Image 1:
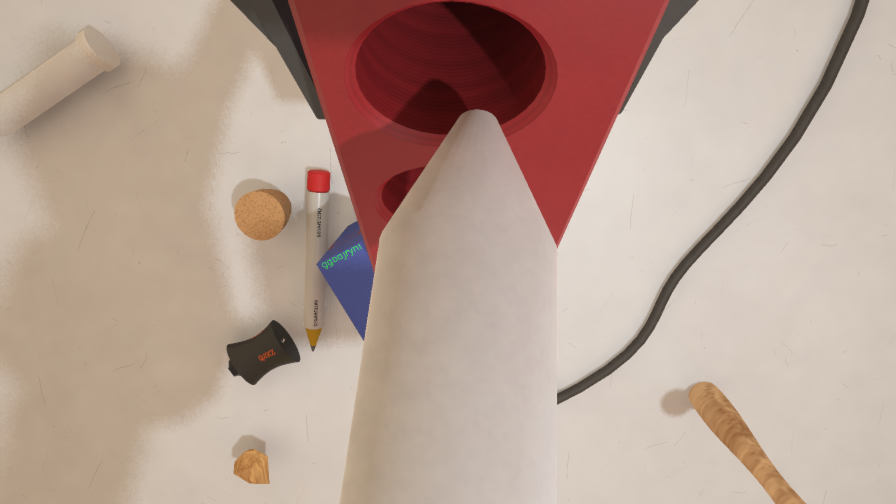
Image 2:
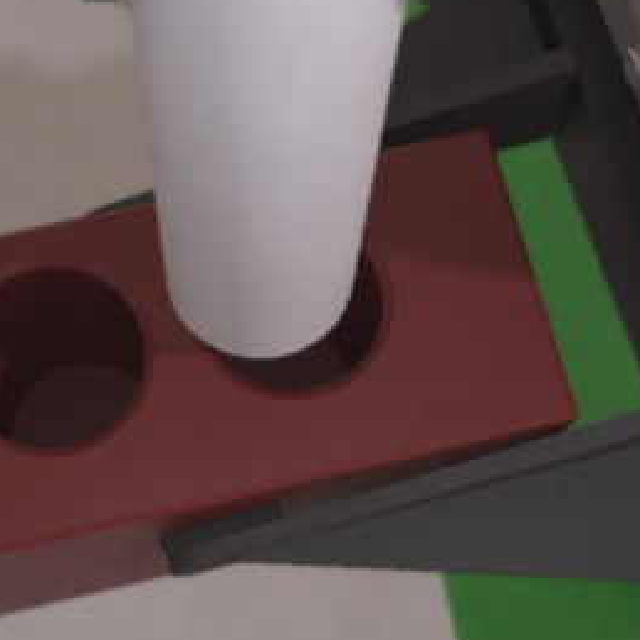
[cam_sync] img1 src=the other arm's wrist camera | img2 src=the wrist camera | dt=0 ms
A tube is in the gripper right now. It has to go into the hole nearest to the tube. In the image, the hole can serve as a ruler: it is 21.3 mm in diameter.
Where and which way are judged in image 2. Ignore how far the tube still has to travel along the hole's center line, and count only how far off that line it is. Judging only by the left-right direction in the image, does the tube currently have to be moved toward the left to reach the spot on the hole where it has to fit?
No

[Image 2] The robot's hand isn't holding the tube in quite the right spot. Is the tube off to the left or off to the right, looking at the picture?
It's off to the left.

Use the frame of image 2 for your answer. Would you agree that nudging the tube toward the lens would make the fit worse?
Yes

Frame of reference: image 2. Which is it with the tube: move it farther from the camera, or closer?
Move it farther from the camera, 4.7 mm.

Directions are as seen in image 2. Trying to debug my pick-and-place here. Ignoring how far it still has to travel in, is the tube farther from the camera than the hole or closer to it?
Closer

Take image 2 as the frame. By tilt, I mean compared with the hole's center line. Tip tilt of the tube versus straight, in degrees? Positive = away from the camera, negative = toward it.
-4°

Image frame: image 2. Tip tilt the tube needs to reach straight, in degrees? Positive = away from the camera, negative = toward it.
+4°
